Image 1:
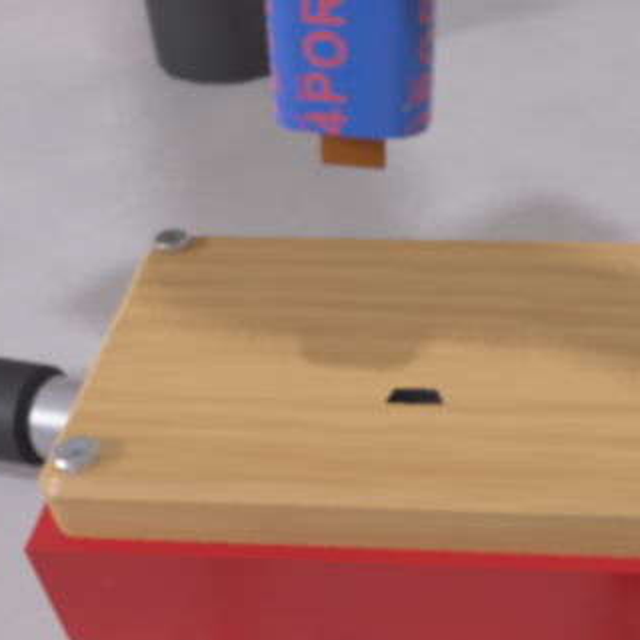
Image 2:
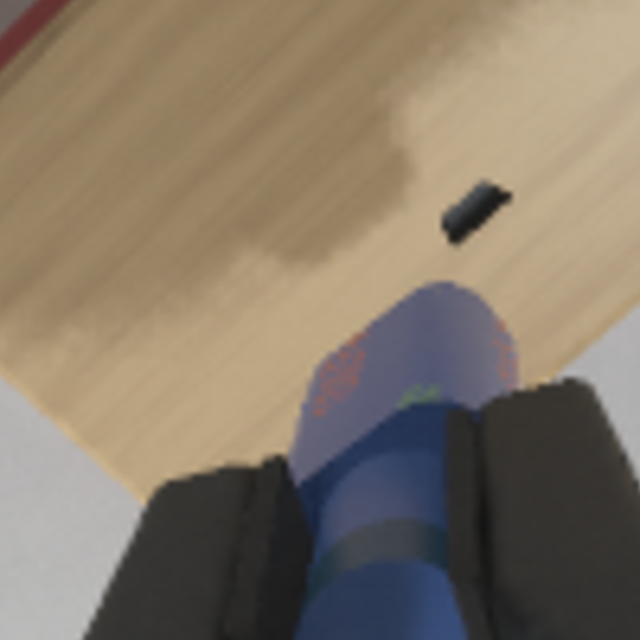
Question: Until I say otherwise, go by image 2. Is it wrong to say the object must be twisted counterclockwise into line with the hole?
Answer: No
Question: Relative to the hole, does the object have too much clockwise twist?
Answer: Yes.
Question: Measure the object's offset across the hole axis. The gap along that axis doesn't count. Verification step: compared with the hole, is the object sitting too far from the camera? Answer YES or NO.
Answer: YES
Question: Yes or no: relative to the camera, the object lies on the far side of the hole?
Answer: Yes
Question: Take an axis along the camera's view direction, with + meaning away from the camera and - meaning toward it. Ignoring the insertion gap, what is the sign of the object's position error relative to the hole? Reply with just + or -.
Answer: +
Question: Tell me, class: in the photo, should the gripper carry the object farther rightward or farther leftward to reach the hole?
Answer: It should carry it farther rightward.
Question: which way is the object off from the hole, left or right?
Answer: left
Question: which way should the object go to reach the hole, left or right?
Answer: right
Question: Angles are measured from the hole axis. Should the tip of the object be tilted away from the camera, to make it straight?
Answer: No
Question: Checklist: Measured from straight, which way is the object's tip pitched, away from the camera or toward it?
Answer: The tip is pitched 5.1° away from the camera.
